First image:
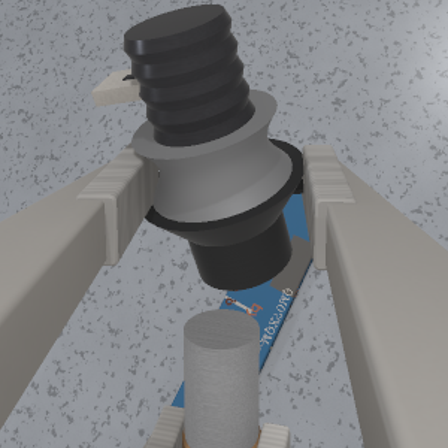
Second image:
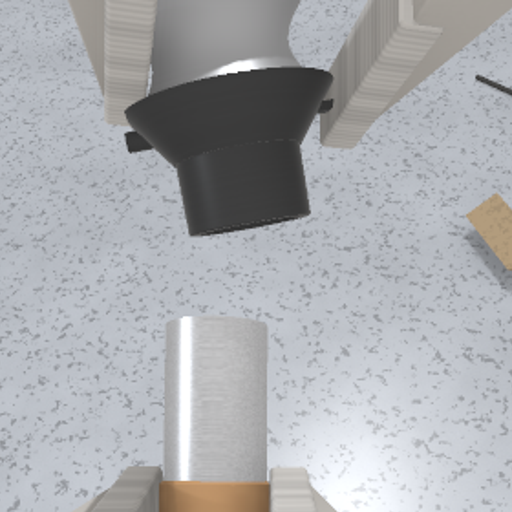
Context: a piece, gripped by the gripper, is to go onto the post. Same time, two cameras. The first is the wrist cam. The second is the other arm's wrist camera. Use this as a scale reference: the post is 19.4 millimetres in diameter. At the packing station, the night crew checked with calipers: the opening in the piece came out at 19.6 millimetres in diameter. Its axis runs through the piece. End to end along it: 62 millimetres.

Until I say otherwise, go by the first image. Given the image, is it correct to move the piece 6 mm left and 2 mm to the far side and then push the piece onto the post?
Not yet. Swing the piece's rear end 14.4° right and 12.9° to the far side, pivoting on its leading end. Then make that move, and guide it straight on.
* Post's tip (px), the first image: (221,328)
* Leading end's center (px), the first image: (245,258)
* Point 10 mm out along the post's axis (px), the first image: (221,291)
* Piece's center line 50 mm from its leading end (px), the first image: (189,72)
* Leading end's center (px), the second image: (250,226)
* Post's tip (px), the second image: (216,326)
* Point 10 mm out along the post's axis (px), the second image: (217,275)
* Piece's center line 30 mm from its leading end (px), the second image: (220,60)
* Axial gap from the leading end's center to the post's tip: 20 mm
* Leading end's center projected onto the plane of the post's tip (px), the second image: (249,326)
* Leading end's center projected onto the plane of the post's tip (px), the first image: (245,331)
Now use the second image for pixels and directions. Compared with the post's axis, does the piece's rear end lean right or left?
Left
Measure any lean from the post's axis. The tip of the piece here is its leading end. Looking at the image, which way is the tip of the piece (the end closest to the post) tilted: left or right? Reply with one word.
right
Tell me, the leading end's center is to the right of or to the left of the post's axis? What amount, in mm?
Right, 6 mm
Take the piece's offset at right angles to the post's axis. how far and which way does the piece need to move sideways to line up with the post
6 mm left
